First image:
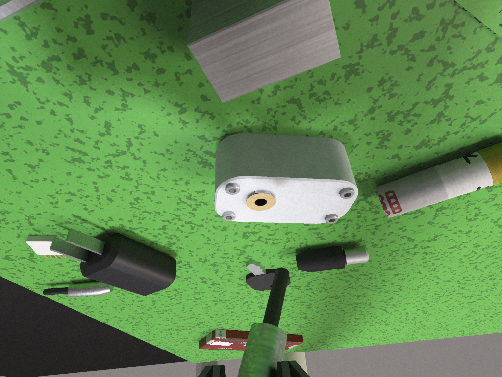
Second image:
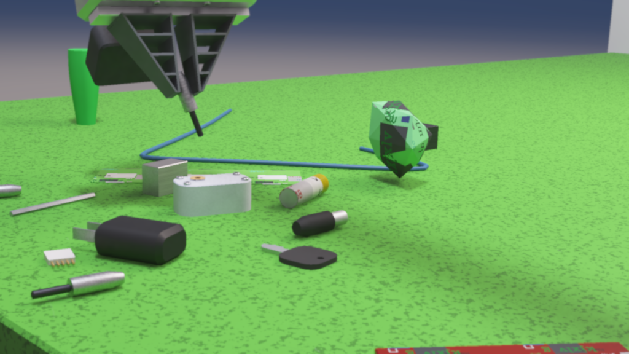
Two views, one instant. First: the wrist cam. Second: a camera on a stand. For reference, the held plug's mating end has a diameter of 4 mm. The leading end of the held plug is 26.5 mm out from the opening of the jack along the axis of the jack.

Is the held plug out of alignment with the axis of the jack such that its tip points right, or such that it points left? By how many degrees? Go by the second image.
Right, 20°

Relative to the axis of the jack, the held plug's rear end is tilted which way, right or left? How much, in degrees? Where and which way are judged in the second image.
Left, 20°

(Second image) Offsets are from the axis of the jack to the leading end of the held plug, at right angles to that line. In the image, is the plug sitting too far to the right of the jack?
Yes

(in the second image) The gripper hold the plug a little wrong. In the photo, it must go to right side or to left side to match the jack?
Left side

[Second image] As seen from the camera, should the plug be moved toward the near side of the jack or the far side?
near
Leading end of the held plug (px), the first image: [282, 270]
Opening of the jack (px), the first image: [260, 202]
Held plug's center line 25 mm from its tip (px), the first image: [261, 361]
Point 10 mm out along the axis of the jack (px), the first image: [262, 227]
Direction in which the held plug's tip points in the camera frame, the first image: [0.26, -0.67, 0.70]
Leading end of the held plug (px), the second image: [201, 136]
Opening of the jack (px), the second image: [197, 177]
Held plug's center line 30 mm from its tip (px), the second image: [184, 93]
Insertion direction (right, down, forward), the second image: [-0.03, 0.97, 0.23]
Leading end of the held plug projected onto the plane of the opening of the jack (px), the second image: [201, 175]
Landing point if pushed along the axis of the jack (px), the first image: [274, 194]

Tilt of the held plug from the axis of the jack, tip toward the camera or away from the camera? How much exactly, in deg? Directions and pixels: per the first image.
Away, 11°

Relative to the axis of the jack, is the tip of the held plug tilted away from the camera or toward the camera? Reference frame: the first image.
Away

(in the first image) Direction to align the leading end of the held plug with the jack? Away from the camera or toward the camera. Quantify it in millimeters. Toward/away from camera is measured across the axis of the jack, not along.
Away, 4 mm

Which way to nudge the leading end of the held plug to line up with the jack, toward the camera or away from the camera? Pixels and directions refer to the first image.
Away
